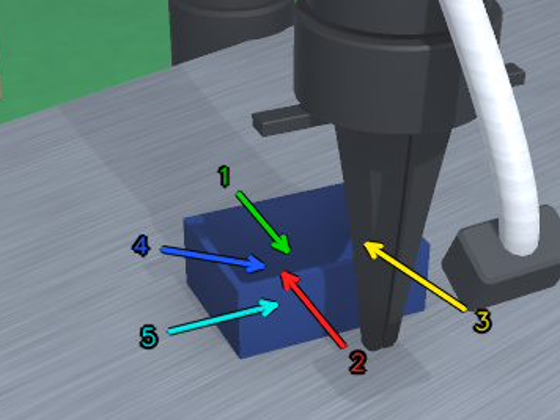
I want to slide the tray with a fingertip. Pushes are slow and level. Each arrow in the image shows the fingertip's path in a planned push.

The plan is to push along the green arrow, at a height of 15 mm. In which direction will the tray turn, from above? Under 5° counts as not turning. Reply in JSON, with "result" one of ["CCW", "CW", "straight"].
{"result": "straight"}
